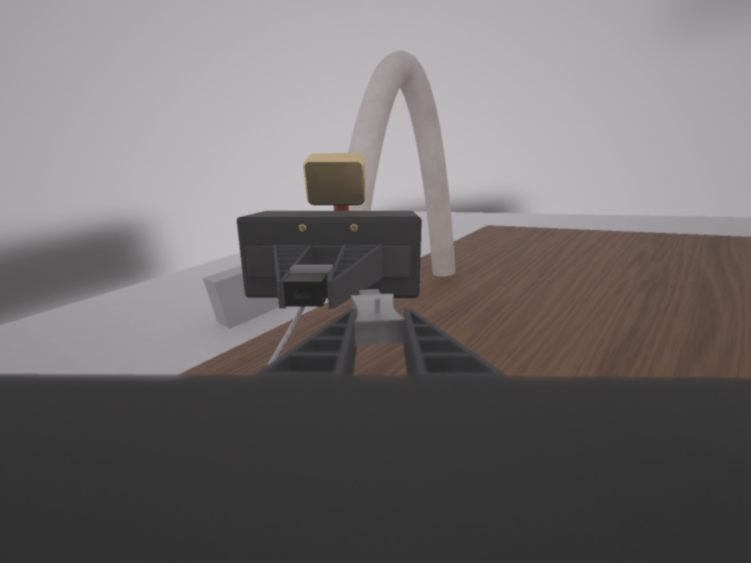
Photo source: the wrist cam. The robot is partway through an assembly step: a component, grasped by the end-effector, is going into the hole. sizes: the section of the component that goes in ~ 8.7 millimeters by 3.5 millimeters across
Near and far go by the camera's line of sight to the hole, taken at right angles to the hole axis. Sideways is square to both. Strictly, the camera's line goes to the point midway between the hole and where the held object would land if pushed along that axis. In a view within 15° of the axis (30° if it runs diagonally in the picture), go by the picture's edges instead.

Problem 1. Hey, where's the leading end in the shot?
(368, 293)
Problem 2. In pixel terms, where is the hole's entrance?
(303, 294)
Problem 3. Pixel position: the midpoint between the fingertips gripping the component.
(380, 326)
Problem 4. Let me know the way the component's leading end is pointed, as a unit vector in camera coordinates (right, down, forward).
[-0.11, -0.29, 0.95]
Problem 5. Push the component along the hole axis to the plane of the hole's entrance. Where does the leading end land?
(368, 292)
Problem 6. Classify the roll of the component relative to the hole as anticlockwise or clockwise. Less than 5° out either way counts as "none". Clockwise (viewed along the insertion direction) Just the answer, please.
none
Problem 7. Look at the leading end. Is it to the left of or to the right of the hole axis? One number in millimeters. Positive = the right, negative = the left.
27
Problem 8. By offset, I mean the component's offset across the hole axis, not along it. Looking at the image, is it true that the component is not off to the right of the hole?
No
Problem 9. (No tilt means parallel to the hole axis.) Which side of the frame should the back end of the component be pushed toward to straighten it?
Left
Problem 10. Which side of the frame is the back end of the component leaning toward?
Right
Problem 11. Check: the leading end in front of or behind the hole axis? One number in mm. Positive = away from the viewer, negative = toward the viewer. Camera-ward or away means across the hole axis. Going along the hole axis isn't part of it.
-12
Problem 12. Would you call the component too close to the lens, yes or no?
Yes
